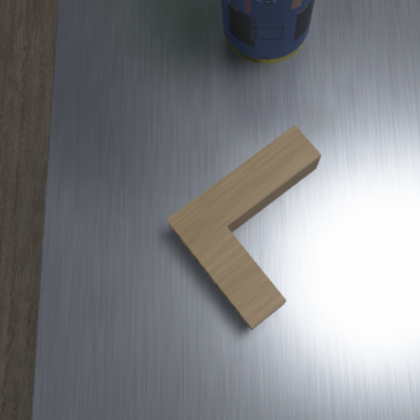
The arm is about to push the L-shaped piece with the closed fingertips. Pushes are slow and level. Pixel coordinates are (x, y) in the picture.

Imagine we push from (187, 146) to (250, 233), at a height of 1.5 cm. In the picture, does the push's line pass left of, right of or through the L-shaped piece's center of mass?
Through it

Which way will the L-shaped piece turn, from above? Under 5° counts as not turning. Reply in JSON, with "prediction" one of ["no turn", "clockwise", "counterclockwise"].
{"prediction": "no turn"}
